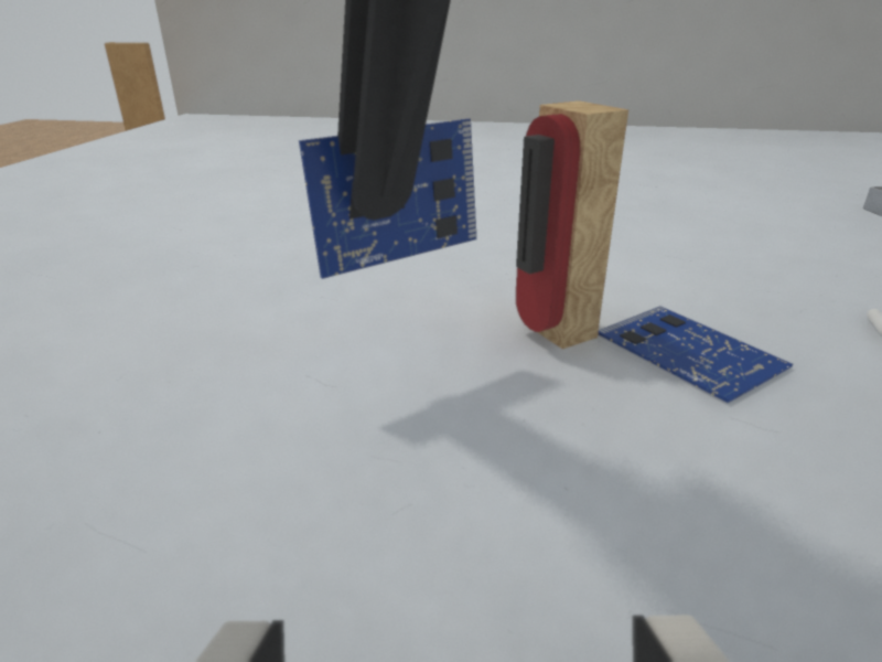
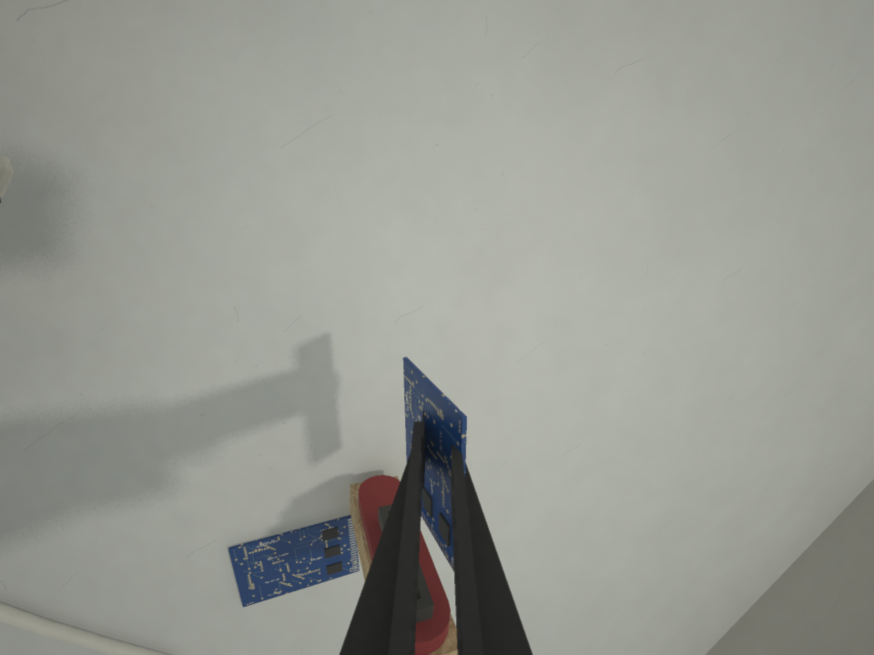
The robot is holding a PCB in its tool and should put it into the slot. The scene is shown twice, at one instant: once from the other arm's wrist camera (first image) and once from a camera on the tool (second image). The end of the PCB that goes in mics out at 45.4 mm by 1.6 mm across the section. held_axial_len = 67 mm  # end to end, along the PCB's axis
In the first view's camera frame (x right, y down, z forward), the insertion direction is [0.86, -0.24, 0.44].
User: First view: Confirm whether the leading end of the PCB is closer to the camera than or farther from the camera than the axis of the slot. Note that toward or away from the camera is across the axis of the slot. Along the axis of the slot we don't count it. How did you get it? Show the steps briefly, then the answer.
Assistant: The first view: leading end at x=473, y=181, slot at x=527, y=208
The second view: leading end at x=431, y=530, slot at x=402, y=550
Let g be the gap along the axis, d the offset away from the first view's camera, and s the offset downward in the first view
s ≈ -13.7 mm
In the first view it looks 18.5 mm out along the axis: 0.8 g + 0.6 d + 0.02 s = 18.5
In the second view it looks 11.0 mm across the axis (right is positive): 0.79 d - 0.61 s = 11.0
Solving: g = 21.0 mm, d = 3.3 mm
Answer: farther
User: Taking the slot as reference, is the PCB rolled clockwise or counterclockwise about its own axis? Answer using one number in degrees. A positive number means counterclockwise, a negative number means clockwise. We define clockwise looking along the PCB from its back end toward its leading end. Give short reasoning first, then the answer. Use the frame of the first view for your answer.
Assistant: Across its leading end, its midline runs from x=469, y=119 to x=476, y=238
Matched to the slot, that would run from x=474, y=120 to x=472, y=236
So it's rolled about 7° counterclockwise
Answer: 7
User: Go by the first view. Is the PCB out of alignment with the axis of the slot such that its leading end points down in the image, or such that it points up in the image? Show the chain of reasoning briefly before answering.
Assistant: Leading end at x=473, y=181
50 mm back along its center line: x=356, y=203
If it were straight, that would be at x=351, y=200
The difference has a component of 4.3 px down in the image
At about 2.99 px/mm, that's 4.3 / 2.99 = 1.4 mm
Its back end leans asin(1.4 / 50) = 2° that way, so its leading end points up in the image
Answer: up
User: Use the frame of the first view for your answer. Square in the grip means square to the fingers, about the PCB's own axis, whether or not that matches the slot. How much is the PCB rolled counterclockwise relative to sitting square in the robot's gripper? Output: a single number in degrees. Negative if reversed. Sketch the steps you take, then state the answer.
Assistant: Across its leading end, its midline runs from x=469, y=119 to x=476, y=238
Square in the fingers, that would run from x=487, y=126 to x=460, y=228
So it's rolled about 27° counterclockwise
Answer: 27
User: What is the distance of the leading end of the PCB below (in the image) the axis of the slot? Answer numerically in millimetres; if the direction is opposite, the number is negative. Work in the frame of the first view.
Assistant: -13.7
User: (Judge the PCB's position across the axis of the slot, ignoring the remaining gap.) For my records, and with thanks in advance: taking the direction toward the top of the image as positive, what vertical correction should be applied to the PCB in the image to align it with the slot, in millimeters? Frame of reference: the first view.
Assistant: -13.7 mm
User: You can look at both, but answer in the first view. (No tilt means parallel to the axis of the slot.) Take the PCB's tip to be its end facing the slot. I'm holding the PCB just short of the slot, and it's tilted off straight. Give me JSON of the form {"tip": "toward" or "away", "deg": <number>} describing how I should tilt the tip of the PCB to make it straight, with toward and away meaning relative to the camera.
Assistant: {"tip": "toward", "deg": 4}
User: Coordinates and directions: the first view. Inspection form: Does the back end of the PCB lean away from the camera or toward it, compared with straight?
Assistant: The back end leans 4° toward the camera.
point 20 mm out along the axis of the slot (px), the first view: x=485, y=216
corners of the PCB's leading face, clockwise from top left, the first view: x=468, y=119, x=471, y=119, x=477, y=238, x=474, y=238
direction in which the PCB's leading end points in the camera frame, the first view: [0.82, -0.28, 0.50]
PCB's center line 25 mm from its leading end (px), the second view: x=431, y=480
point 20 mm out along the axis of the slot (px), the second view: x=404, y=514
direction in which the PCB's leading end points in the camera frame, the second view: [0.00, 0.93, 0.37]
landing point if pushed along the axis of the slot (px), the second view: x=428, y=569
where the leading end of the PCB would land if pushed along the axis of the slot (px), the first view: x=517, y=174
